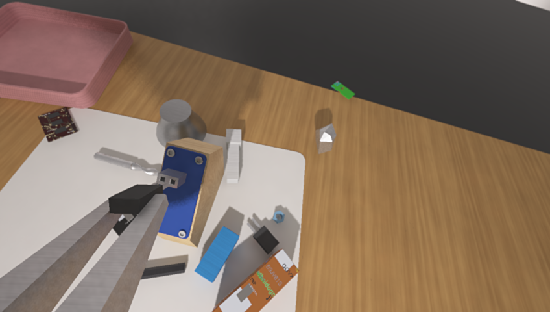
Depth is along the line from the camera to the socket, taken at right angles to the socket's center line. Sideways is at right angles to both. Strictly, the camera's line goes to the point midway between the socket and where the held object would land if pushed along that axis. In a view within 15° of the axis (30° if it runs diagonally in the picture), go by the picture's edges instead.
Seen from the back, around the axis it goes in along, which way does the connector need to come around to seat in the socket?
Clockwise

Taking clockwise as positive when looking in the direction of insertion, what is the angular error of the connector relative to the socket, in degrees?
-13.4°

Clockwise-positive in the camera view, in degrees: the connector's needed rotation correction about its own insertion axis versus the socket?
13.4°
